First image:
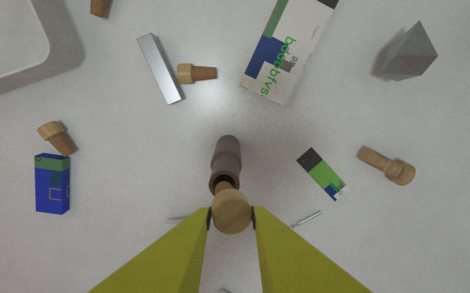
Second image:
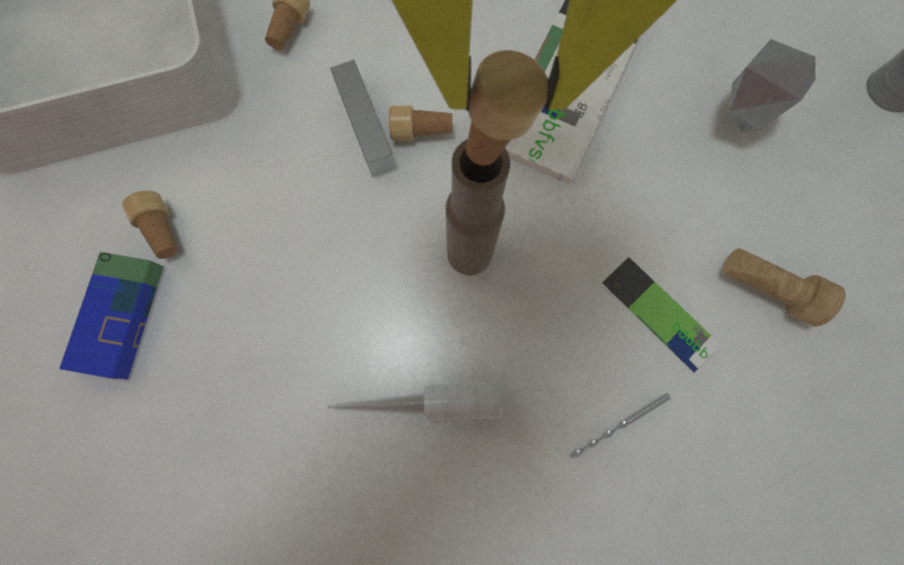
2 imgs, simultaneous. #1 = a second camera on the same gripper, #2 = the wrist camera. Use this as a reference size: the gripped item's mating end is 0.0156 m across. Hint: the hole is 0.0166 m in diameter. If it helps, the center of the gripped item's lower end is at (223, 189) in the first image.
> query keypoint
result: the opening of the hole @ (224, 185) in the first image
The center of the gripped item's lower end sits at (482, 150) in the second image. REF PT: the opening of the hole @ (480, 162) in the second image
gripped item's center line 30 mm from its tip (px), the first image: (230, 209)
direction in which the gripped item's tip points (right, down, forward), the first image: [-0.17, -0.20, 0.96]
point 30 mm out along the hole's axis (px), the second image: (486, 119)
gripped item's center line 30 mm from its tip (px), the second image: (504, 101)
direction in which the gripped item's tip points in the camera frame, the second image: [-0.17, 0.23, 0.96]
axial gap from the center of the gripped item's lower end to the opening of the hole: 9.1 mm
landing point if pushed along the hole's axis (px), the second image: (480, 161)
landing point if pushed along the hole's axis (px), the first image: (224, 184)
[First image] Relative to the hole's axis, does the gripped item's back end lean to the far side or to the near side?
near side
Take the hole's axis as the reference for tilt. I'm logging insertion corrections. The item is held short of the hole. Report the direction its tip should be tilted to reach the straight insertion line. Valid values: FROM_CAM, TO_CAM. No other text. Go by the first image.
TO_CAM
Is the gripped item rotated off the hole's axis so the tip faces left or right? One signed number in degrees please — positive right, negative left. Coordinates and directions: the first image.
-9.5
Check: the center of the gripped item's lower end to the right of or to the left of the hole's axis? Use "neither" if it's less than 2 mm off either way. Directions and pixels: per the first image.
neither
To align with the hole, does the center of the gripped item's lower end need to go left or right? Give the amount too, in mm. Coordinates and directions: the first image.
right, 0.1 mm
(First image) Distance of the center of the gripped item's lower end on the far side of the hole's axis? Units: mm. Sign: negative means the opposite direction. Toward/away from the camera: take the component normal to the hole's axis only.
-0.5
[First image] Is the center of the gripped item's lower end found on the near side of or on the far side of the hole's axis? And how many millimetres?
near side, 0.5 mm
